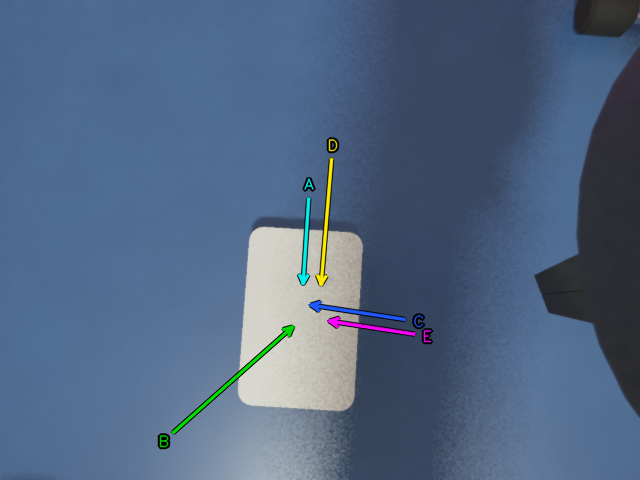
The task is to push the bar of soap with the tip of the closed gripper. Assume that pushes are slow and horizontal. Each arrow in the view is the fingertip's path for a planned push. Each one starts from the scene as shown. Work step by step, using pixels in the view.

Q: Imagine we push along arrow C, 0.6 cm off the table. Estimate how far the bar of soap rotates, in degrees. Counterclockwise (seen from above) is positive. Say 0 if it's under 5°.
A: Center of mass: (301, 317)
Path: (404, 319) to (311, 305)
Looking along the push, its line passes 0.7 cm right of the center of mass.
Pushing on the right turns it counterclockwise.
Answer: 23

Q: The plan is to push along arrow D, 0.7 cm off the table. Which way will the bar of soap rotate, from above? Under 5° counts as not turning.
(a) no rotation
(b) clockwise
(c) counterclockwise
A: Center of mass: (301, 317)
Path: (331, 159) to (321, 284)
Looking along the push, its line passes 0.8 cm left of the center of mass.
Pushing on the left turns it clockwise.
Answer: b
